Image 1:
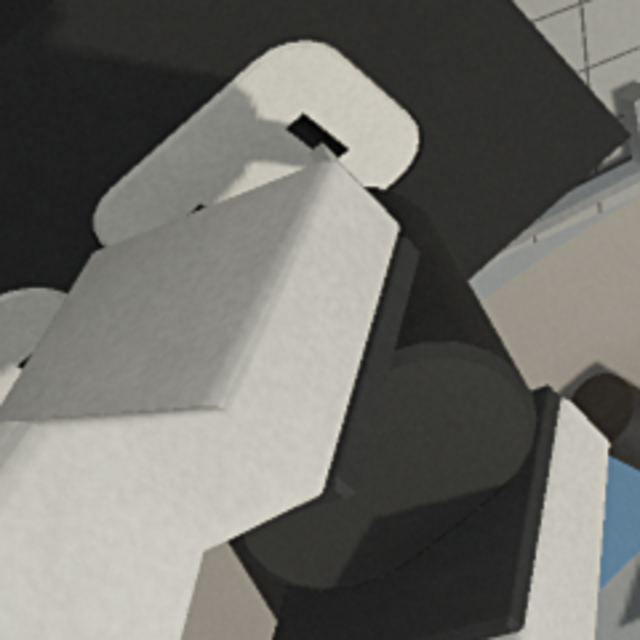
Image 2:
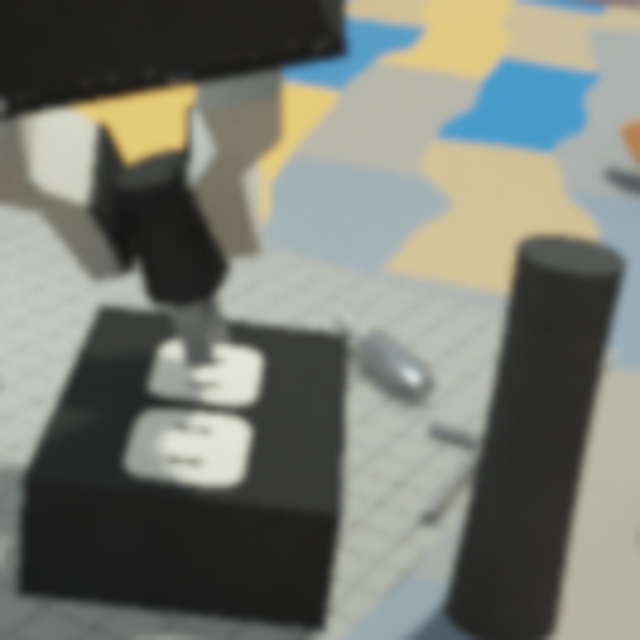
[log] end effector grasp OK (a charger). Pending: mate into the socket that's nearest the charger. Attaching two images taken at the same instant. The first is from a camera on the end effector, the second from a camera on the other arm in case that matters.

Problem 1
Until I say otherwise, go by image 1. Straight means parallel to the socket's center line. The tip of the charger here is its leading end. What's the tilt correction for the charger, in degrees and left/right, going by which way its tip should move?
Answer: 5° left
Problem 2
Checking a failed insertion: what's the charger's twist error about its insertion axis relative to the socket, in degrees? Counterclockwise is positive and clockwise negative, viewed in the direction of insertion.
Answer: -4°
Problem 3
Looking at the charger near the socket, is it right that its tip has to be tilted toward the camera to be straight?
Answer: Yes
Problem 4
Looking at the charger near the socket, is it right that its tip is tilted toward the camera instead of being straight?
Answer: No
